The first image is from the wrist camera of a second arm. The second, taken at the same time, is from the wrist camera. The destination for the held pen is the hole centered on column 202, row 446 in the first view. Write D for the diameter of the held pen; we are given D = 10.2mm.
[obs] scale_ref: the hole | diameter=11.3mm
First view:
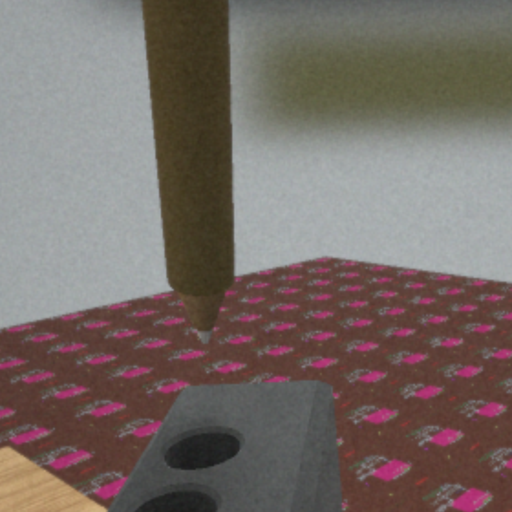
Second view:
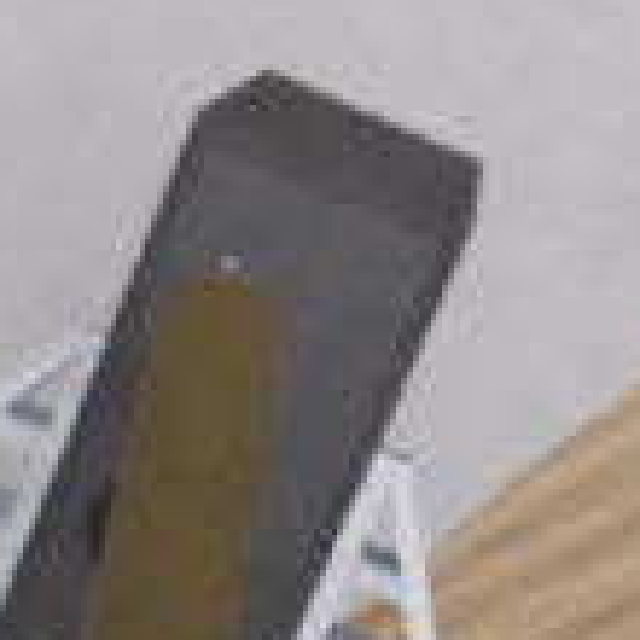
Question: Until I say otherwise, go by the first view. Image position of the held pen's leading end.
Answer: (205, 341)

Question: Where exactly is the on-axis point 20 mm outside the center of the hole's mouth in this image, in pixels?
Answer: (182, 322)

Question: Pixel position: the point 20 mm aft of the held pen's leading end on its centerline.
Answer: (199, 235)

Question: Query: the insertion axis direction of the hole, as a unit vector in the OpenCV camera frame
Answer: [0.05, 0.93, 0.36]

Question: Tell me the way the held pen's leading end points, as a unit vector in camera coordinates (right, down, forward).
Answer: [-0.11, 0.80, 0.59]

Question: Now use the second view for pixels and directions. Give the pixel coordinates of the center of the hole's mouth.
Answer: (200, 392)

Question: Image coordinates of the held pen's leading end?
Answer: (226, 264)

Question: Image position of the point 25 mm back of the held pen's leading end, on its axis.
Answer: (201, 405)

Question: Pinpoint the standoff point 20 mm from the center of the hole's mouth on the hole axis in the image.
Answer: (167, 440)

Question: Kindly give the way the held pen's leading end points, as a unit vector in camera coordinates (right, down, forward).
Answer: [-0.04, -0.51, 0.86]

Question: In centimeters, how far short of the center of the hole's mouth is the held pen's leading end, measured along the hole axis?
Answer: 1.13 cm

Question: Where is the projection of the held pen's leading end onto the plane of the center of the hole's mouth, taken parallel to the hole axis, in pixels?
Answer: (242, 245)

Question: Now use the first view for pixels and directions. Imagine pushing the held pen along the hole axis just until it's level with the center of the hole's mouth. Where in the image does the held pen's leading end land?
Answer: (214, 403)

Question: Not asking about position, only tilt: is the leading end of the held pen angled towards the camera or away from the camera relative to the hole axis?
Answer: away

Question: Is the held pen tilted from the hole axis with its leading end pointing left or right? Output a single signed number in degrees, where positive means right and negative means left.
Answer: -4

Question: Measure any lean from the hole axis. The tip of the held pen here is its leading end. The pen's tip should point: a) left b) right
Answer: b

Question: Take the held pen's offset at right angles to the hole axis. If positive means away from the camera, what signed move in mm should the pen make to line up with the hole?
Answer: -14.5 mm

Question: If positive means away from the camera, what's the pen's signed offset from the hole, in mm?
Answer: +14.5 mm

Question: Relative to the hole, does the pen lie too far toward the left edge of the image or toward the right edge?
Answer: It lies too far toward the right edge.
